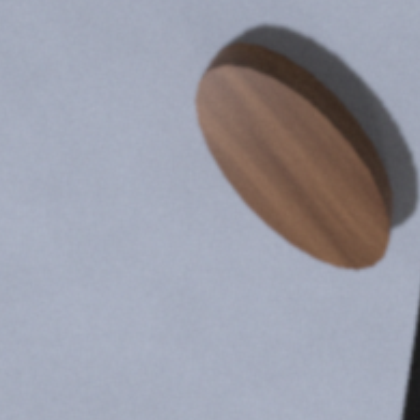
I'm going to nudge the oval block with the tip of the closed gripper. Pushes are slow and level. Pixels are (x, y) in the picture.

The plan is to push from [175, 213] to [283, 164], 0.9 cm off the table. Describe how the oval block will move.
It slides along with almost no turn.
